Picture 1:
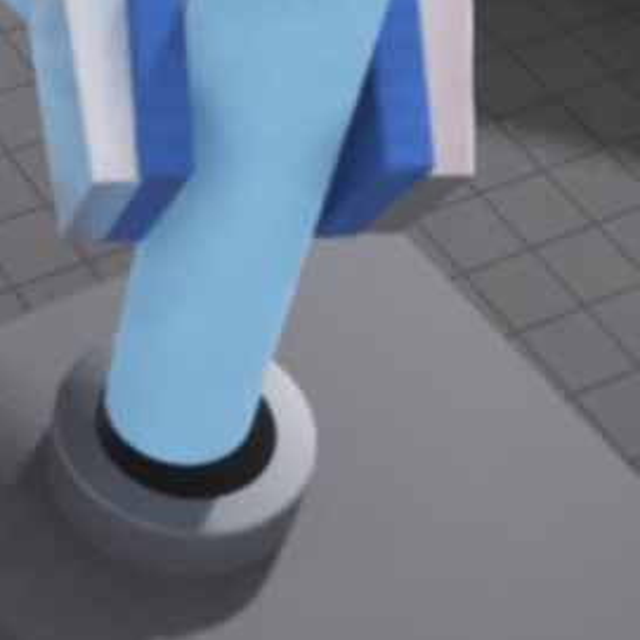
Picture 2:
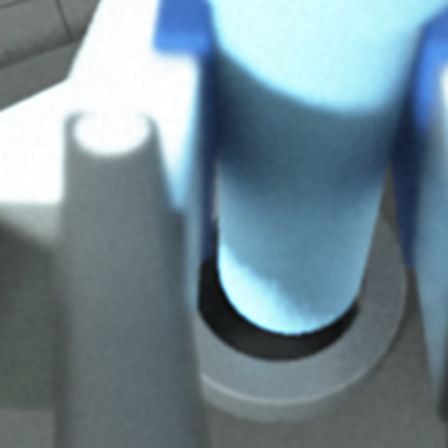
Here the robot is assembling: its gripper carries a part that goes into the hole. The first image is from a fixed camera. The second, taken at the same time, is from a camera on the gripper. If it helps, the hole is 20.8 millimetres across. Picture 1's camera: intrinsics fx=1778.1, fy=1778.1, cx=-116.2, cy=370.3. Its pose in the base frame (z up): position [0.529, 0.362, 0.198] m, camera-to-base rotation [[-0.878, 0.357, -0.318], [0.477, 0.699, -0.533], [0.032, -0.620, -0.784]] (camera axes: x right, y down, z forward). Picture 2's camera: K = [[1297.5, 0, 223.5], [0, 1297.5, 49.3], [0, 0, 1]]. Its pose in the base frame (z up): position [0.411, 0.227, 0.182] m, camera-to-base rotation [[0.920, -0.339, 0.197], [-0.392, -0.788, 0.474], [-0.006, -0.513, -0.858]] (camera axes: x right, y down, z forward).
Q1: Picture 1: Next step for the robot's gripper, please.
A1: It's lined up and straight, so slide it straight in.
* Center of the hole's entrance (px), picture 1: (185, 424)
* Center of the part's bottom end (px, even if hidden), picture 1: (175, 414)
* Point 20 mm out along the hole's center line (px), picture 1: (217, 309)
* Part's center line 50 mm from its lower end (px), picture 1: (264, 81)
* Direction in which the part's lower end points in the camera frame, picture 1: [-0.03, 0.62, 0.78]
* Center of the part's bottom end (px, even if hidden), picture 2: (290, 269)
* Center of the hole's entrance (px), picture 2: (277, 275)
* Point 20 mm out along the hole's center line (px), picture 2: (283, 205)
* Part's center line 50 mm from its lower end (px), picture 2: (313, 48)
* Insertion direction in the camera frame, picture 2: [0.01, 0.51, 0.86]
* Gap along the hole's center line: 1.8 mm
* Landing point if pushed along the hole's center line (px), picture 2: (290, 275)
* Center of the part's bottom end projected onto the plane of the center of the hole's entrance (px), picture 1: (173, 424)

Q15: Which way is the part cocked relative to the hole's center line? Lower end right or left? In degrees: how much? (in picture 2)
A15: 0.0°
